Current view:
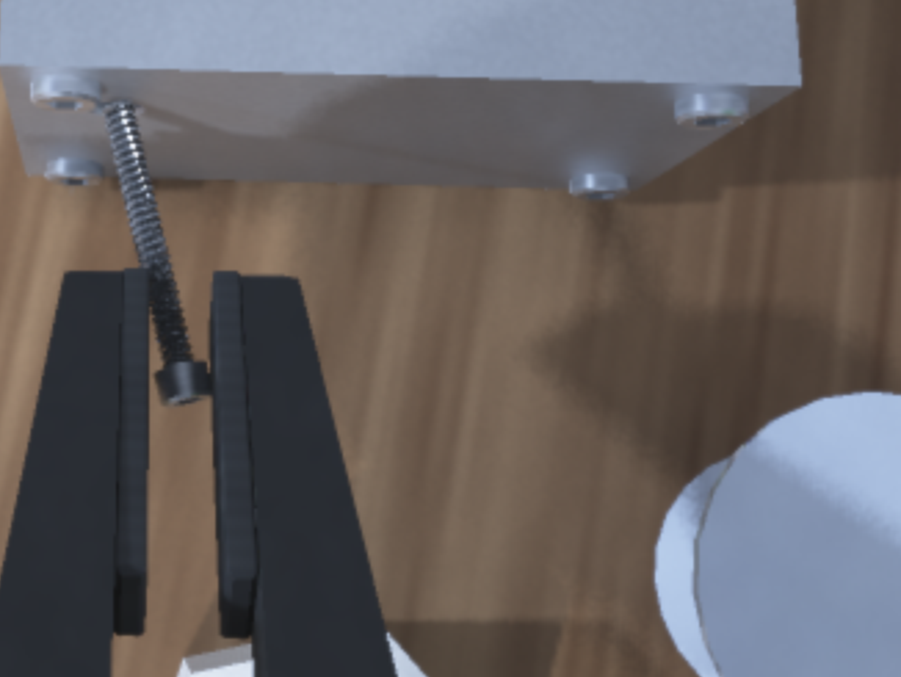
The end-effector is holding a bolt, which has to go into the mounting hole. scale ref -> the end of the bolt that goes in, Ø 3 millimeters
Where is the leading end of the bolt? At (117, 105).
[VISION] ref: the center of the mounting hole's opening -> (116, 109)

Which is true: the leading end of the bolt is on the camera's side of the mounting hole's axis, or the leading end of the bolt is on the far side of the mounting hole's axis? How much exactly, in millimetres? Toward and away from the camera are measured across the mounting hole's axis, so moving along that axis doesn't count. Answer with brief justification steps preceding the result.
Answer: Tip at (117, 105), mounting hole at (116, 109)
Gap along the axis ≈ 0.5 mm
Pushed straight in, it lands at (117, 100)
Its miss has a component of 8.7 px towards the camera
Scale that way ≈ 2.83 px/mm
Offset = 8.7 / 2.83 = 3.1 mm
Answer: Camera's side, 3.1 mm
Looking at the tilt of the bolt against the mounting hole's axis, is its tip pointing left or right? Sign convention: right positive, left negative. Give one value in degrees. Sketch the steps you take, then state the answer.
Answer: Tip at (117, 105)
20 mm back along its center line: (168, 320)
If it were straight, that would be at (111, 329)
The difference has a component of 57.0 px right
At about 11.64 px/mm, that's 57.0 / 11.64 = 4.9 mm
Its back end leans asin(4.9 / 20) = 14° that way, so its tip points left
Answer: -14
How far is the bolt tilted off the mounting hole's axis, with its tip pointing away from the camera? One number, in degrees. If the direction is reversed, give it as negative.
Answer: 5
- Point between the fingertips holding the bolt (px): (179, 299)
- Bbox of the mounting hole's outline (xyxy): [91, 102, 140, 115]
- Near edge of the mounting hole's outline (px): (116, 102)
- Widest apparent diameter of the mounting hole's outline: 50 px
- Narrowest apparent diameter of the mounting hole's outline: 13 px
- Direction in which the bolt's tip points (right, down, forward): [-0.22, -0.92, 0.31]
